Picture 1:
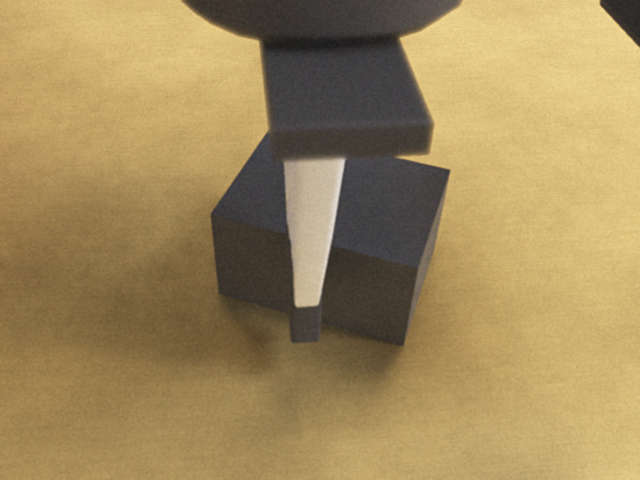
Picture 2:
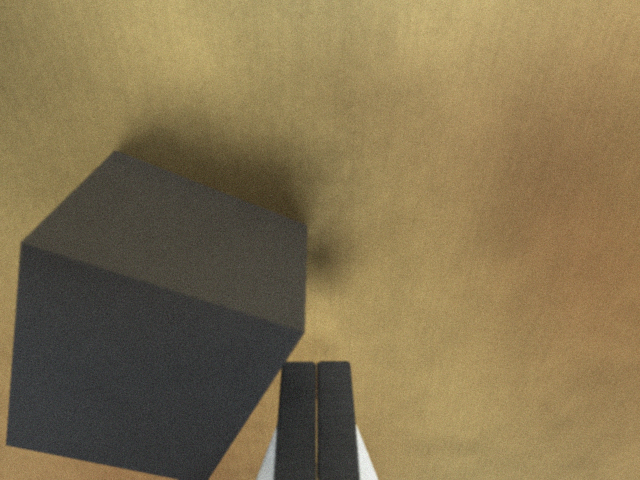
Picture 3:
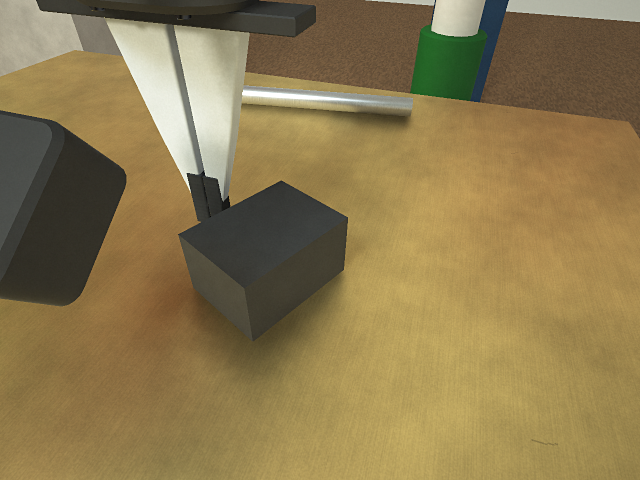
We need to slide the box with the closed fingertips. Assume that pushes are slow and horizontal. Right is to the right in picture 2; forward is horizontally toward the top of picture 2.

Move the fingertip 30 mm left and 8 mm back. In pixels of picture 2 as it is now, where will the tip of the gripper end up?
[207, 390]

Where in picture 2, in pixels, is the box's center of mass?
[163, 330]

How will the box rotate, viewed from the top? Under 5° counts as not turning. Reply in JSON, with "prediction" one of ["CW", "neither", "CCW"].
{"prediction": "CW"}

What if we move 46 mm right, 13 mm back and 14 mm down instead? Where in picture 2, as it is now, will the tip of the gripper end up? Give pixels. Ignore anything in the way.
[464, 357]
